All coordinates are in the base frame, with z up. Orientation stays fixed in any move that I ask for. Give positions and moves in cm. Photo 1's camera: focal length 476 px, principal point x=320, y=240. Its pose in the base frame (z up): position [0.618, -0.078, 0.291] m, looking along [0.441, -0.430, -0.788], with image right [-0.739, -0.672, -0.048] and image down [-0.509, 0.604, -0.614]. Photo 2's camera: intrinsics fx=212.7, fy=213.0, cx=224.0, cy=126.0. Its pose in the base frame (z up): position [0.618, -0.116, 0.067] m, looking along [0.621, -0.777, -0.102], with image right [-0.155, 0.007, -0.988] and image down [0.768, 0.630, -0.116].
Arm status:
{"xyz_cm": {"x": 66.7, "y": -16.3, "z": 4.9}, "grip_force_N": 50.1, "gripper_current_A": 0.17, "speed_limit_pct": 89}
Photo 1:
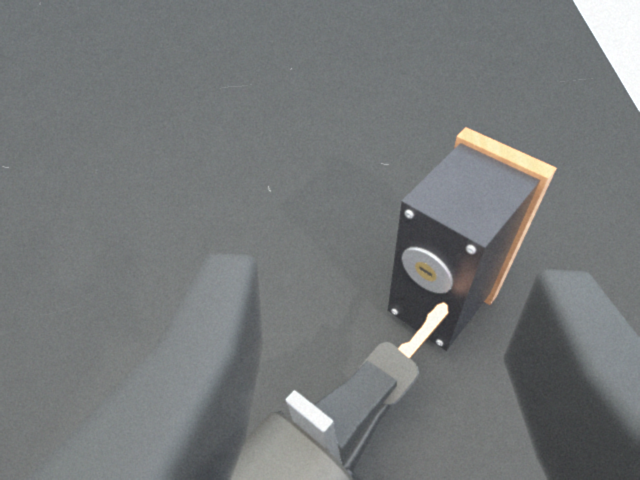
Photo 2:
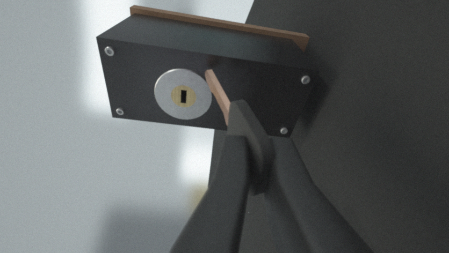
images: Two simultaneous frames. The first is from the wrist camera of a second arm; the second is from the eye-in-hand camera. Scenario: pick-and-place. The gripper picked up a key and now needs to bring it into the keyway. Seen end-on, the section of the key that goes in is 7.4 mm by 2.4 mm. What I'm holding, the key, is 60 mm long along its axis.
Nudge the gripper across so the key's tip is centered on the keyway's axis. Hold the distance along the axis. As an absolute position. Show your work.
Now at {"x": 66.7, "y": -16.3, "z": 4.9}
Move by {"x": 1.7, "y": 0.0, "z": 1.1}
x: 66.7 + 1.7 = 68.4
y: -16.3 + 0.0 = -16.3
z: 4.9 + 1.1 = 6.0
Answer: {"x": 68.4, "y": -16.3, "z": 6.0}
